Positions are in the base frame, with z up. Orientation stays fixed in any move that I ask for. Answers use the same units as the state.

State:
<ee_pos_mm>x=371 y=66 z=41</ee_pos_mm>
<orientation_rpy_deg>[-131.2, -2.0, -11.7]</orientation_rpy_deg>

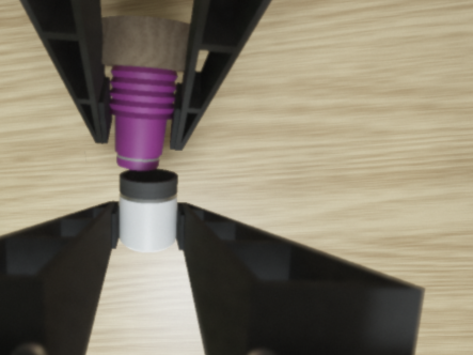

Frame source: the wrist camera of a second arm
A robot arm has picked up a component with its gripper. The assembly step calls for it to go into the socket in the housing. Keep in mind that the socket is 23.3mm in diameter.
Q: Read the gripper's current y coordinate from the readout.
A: 66
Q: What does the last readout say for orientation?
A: [-131.2, -2.0, -11.7]
